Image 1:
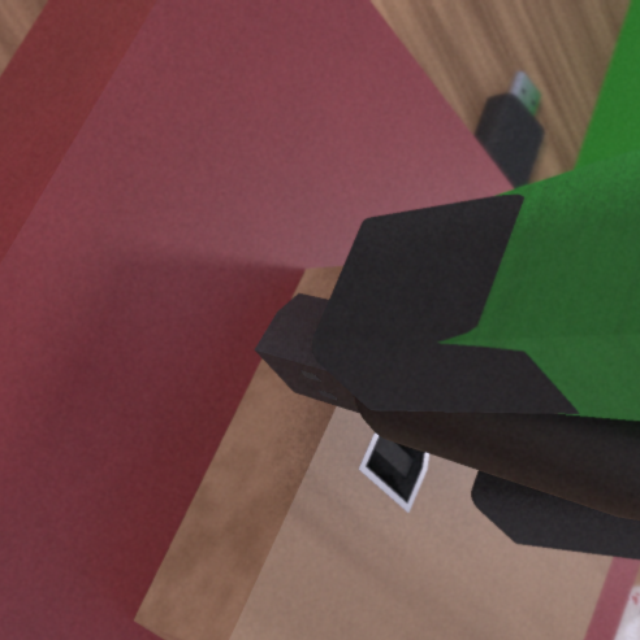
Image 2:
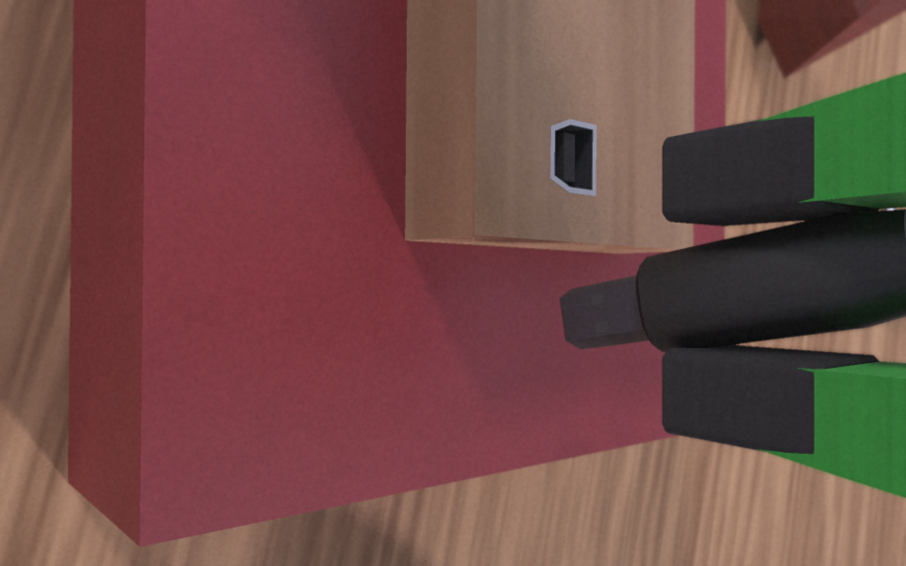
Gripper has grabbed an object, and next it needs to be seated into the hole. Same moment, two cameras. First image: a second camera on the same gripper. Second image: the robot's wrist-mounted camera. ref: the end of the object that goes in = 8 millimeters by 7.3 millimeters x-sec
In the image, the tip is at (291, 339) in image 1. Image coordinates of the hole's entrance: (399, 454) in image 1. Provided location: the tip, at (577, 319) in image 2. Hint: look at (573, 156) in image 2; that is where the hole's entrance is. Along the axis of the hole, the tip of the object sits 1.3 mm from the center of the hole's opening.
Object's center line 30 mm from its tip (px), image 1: (599, 422)
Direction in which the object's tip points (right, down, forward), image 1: [-0.62, -0.24, 0.74]
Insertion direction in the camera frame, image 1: [-0.57, -0.04, 0.82]
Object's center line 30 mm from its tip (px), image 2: (818, 276)
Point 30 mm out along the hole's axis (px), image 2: (799, 116)
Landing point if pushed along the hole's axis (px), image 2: (570, 318)
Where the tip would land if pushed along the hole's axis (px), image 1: (282, 339)
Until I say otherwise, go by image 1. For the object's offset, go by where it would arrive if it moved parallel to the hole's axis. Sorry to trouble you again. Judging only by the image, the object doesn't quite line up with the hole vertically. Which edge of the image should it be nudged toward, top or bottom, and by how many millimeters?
Bottom, 11.0 mm
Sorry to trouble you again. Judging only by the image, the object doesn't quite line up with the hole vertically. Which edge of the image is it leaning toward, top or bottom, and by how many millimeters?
Top, 11.0 mm
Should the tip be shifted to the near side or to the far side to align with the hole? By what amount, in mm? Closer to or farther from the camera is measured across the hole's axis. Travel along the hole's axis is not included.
Far side, 18.6 mm
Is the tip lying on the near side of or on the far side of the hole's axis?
Near side
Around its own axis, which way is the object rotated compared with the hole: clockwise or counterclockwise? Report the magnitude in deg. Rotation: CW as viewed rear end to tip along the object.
Counterclockwise, 1°
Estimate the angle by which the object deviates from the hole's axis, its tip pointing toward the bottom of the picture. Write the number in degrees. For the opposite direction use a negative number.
-11
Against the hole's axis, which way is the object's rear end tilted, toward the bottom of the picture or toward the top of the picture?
Down
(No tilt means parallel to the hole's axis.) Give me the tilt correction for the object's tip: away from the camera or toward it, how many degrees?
Away from the camera, 5°
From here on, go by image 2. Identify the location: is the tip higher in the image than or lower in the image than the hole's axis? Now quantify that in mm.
Lower, 21.4 mm
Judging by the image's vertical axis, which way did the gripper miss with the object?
Down
